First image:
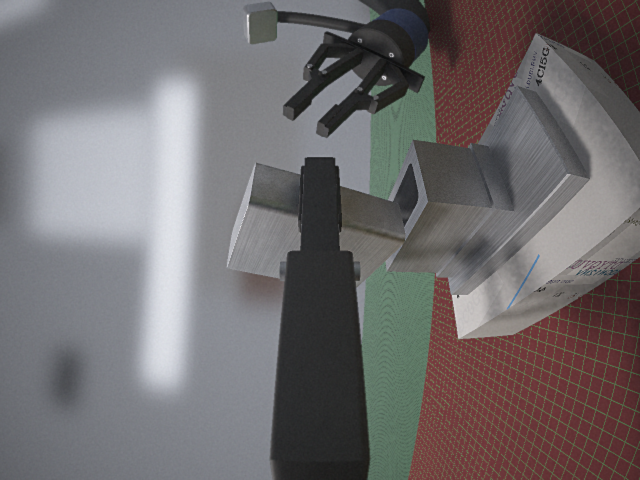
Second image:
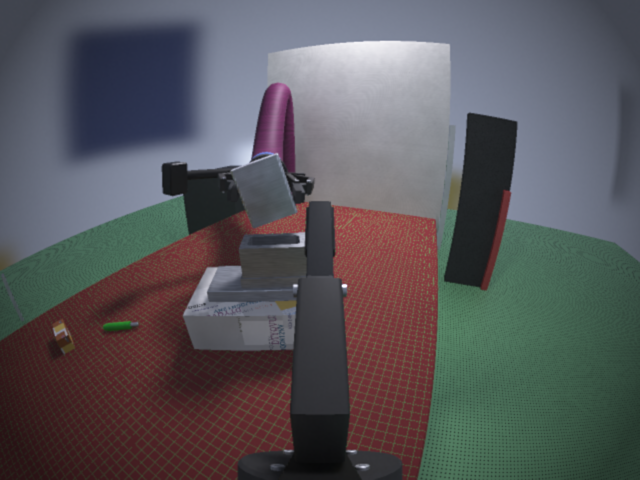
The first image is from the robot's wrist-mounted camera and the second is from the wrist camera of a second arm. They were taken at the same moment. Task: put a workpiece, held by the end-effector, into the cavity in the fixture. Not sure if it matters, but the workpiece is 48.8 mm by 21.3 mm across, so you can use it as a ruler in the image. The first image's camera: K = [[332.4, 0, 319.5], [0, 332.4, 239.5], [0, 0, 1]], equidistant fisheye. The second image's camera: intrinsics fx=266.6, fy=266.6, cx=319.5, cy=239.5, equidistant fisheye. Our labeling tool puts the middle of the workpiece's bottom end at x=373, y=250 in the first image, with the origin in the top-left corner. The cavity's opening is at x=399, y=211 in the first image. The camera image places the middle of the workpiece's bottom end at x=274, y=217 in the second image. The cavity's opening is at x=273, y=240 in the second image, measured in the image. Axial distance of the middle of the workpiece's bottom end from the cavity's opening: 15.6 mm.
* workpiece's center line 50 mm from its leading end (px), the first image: x=266, y=226
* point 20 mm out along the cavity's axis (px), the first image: x=360, y=208
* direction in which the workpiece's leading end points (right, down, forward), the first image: [0.92, 0.21, 0.32]
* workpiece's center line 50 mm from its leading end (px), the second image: x=258, y=172
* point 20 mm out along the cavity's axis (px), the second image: x=272, y=220
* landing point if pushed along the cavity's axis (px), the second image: x=275, y=231
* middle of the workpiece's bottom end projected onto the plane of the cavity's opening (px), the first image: x=405, y=251
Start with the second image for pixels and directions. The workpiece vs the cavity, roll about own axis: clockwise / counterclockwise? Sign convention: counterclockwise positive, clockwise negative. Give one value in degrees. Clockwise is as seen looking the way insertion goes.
5
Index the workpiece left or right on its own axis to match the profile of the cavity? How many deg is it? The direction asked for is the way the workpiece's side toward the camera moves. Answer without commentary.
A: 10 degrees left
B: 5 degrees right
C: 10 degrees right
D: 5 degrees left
D
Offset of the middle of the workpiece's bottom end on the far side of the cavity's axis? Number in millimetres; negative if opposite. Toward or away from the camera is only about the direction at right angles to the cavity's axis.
23
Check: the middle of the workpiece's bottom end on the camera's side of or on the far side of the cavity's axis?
far side
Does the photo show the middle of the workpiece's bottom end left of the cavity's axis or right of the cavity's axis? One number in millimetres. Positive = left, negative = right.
-2
